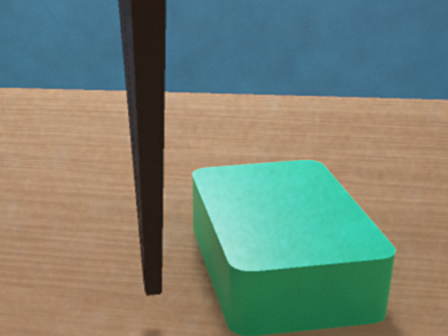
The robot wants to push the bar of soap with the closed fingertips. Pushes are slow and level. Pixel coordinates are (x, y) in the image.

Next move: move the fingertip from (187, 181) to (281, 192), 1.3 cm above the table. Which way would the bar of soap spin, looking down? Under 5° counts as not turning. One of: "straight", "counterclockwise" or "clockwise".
clockwise
